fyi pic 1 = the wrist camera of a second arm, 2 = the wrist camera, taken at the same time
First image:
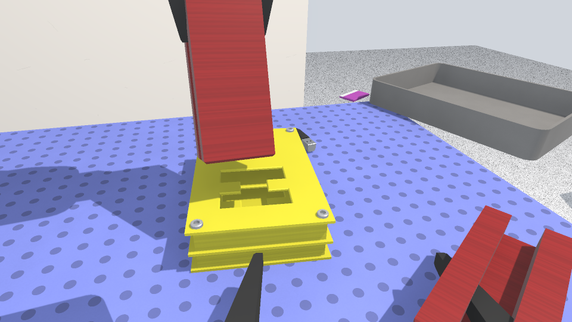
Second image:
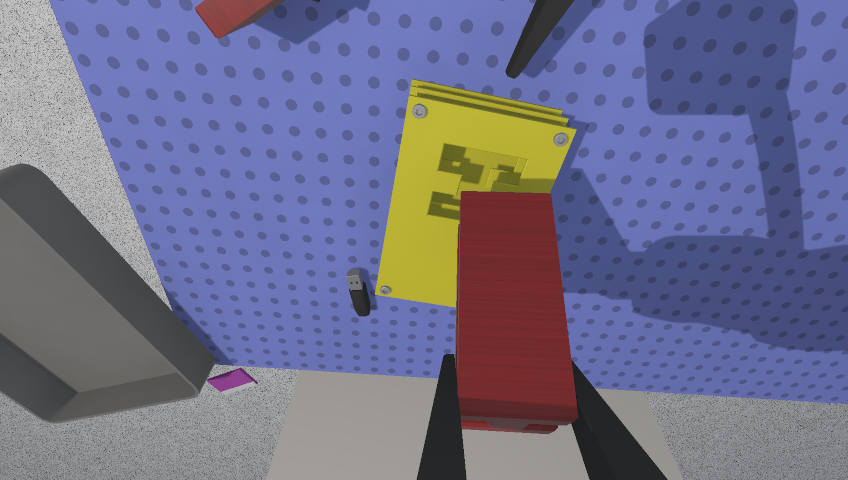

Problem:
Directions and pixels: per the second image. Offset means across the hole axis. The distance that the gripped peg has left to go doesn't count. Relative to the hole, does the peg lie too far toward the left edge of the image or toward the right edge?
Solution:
It lies too far toward the right edge.
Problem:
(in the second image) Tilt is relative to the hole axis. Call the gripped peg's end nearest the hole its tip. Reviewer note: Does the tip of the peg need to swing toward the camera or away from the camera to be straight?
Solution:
The tip needs to swing 23° away from the camera.
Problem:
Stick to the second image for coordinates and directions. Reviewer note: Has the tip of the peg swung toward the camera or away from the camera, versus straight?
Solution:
The tip has swung 23° toward the camera.
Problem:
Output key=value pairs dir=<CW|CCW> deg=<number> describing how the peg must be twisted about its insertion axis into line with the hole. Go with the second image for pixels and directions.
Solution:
dir=CW deg=12
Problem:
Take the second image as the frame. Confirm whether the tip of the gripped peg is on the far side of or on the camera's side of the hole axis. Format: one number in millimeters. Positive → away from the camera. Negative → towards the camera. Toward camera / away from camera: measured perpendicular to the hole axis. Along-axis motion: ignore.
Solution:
5.4
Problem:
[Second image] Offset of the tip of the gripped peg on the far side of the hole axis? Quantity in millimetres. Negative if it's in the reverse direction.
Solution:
5.4
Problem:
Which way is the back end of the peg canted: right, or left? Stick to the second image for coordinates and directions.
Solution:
It's canted left.
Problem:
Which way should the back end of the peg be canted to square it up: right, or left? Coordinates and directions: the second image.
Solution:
It should be canted right.
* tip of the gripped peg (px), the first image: (234, 157)
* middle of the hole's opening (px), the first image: (253, 185)
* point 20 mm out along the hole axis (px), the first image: (252, 155)
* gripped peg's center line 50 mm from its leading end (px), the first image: (224, 66)
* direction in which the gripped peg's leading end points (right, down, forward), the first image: [0.09, 0.99, 0.11]
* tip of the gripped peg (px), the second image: (500, 215)
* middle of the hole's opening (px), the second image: (475, 189)
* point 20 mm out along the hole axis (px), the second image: (478, 210)
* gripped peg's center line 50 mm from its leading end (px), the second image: (504, 321)
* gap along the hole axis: 18.7 mm
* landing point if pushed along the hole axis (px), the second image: (495, 194)
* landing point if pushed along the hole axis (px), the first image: (236, 185)
